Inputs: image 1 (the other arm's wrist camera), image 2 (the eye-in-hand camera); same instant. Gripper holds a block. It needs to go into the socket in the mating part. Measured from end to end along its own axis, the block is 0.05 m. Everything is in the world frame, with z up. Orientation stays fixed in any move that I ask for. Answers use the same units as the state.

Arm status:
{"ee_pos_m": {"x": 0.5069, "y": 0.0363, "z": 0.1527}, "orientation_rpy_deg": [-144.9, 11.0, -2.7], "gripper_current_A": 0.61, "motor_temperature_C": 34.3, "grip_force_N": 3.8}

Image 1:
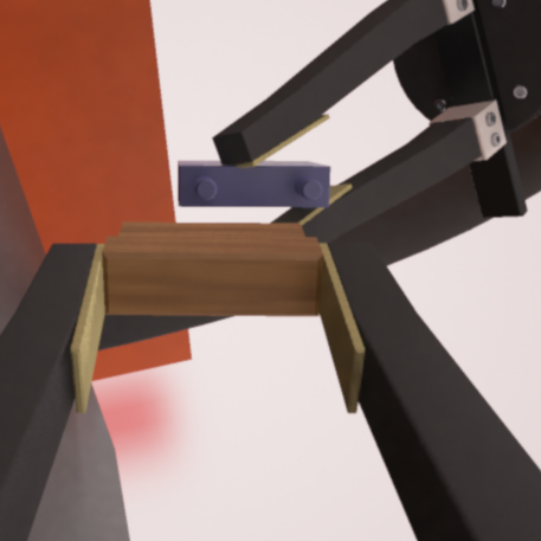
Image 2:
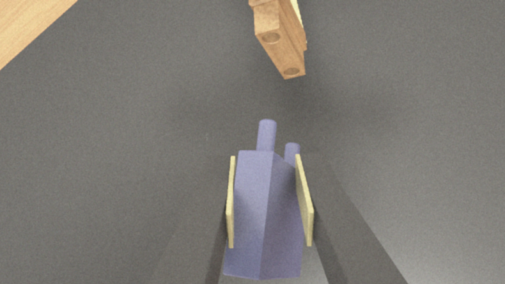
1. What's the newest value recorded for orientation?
[-144.9, 11.0, -2.7]
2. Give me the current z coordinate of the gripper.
0.1527 m
